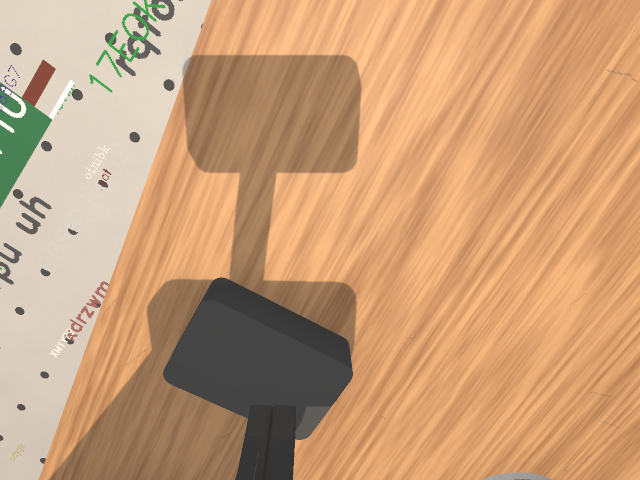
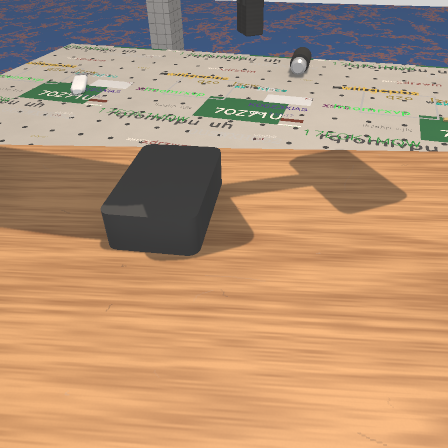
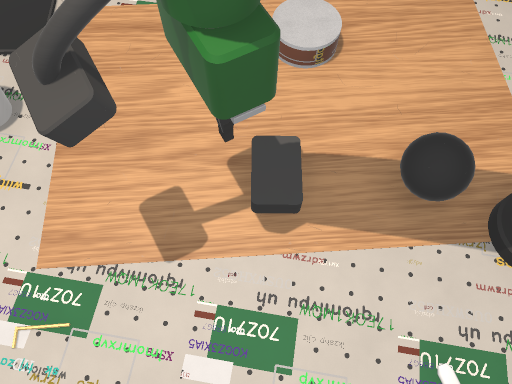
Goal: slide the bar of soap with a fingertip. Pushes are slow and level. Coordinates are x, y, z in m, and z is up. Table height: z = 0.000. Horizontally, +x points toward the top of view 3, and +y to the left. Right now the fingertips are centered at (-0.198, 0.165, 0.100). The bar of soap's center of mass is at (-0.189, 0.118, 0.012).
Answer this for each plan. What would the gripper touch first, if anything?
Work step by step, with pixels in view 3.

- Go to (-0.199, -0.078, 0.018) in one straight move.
Path of the gripper's tip: (226, 135) to (464, 179)
Height above the table: 0.100 m to 0.018 m
After 0.181 m, a finger hits the ball at (409, 170).
Answer: The ball
